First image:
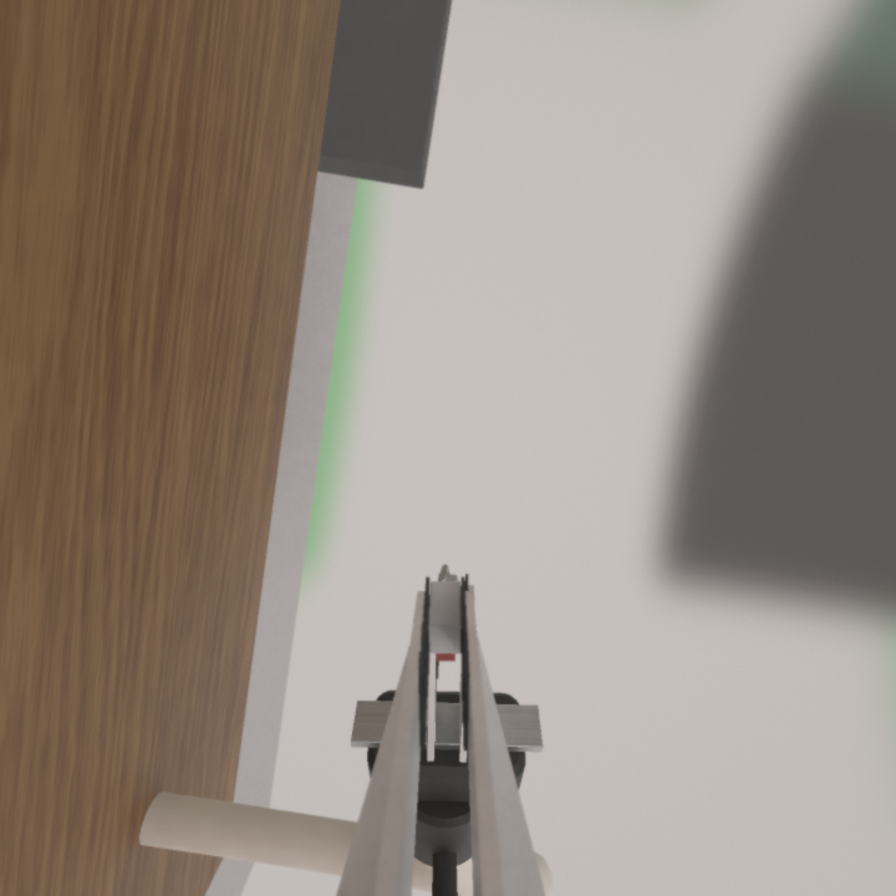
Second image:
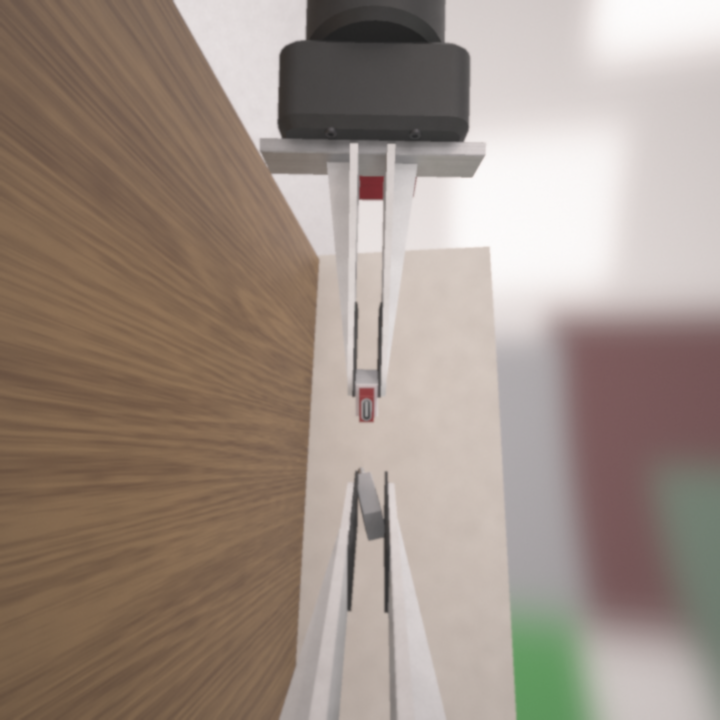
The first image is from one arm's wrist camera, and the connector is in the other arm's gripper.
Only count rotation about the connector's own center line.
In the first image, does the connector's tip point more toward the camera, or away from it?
Toward
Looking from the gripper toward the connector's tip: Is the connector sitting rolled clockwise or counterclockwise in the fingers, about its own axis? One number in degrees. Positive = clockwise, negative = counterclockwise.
-9
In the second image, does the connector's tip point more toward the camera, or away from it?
Away
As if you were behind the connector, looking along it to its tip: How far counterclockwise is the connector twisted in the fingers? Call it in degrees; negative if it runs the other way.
9
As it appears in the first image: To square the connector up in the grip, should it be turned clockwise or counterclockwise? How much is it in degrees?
Counterclockwise, 9°
